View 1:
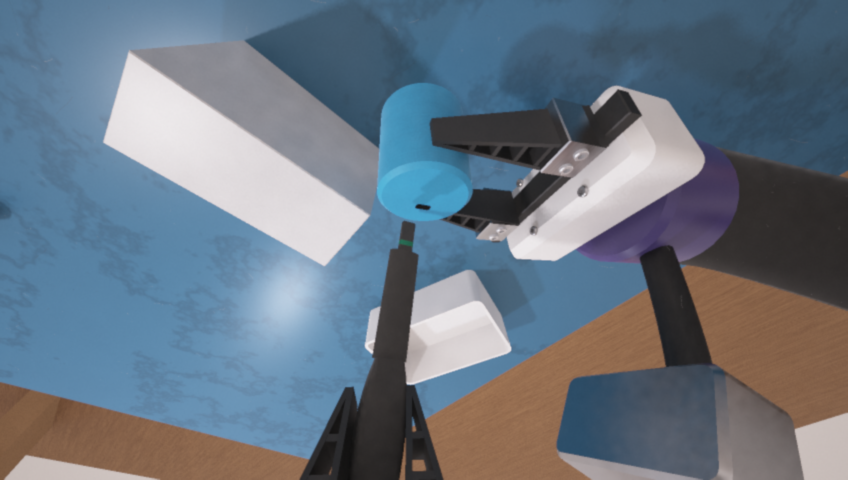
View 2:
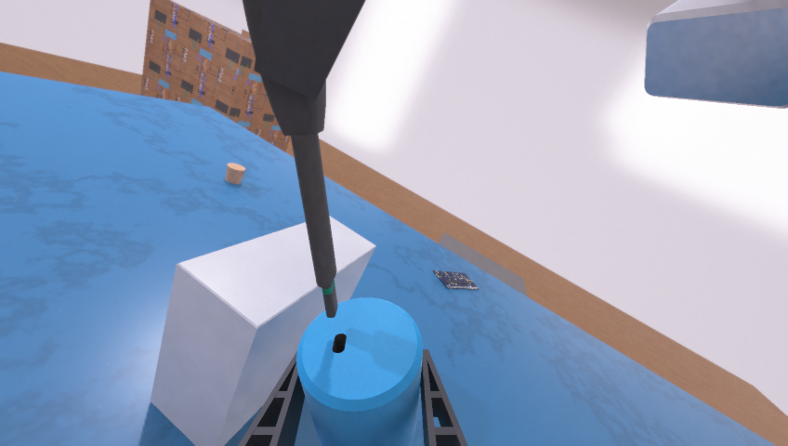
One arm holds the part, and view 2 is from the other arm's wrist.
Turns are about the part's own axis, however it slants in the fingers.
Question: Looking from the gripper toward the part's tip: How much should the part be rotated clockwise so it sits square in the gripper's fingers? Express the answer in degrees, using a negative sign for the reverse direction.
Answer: -16
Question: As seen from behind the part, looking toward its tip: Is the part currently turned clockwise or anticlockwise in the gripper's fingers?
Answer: clockwise
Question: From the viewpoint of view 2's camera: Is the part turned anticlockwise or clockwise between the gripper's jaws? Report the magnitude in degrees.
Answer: clockwise, 16 degrees
